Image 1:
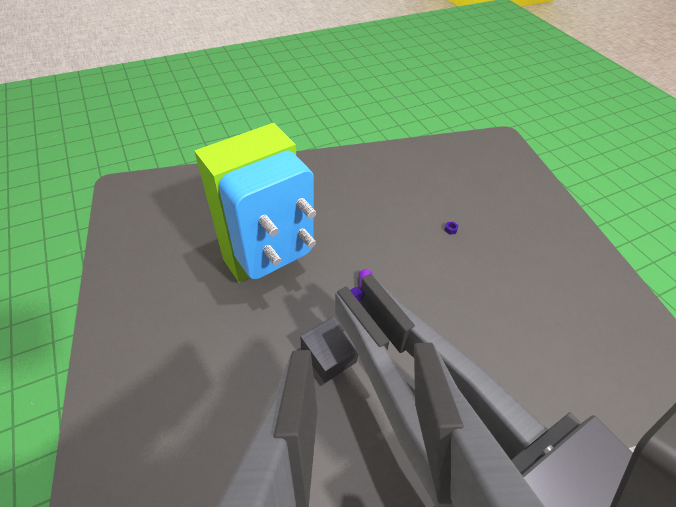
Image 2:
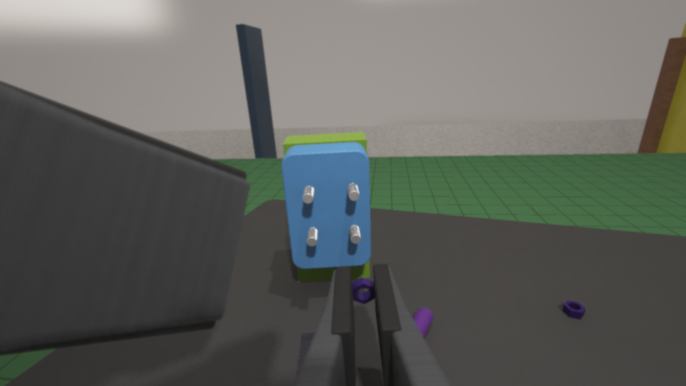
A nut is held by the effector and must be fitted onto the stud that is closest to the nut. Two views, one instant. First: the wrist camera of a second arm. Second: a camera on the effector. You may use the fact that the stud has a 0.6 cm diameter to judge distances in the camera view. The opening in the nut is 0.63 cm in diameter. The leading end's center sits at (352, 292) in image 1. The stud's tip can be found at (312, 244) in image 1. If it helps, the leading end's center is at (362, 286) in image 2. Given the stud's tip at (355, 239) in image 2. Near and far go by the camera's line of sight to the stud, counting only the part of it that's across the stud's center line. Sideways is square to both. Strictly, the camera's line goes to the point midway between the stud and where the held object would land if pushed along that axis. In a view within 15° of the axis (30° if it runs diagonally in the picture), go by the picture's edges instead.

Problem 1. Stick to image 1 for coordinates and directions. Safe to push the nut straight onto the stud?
Not yet. Move the nut 0.7 mm closer to the camera. Then slide it straight on.
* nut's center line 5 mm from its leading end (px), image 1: (357, 298)
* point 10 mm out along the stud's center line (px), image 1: (321, 255)
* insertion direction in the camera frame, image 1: [-0.58, -0.65, 0.49]
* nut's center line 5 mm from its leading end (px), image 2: (363, 294)
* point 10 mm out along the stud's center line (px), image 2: (357, 248)
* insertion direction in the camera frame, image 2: [-0.04, -0.36, 0.93]
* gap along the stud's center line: 42.5 mm
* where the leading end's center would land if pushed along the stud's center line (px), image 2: (355, 240)
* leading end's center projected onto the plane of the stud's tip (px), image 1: (312, 245)
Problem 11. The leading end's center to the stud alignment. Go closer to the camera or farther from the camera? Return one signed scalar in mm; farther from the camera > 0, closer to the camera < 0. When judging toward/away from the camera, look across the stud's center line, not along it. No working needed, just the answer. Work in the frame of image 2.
-0.8
